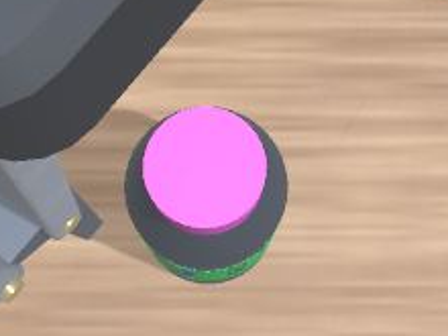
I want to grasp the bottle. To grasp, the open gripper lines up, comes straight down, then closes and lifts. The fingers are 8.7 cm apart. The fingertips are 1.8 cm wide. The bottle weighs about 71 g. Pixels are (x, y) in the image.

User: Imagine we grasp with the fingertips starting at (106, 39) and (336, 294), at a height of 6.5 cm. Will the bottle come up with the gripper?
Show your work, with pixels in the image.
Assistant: Way in: clear.
The fingers overlap it by 2.2 cm from their tips.
Width at the pads: 3.5 cm
Once gripped, the pads press on it about 30° from head-on.
Weight: about 71 g
Center of mass: (207, 199), 0.6 cm horizontally from the middle of where it's gripped
The pads can hold that.
Answer: Yes
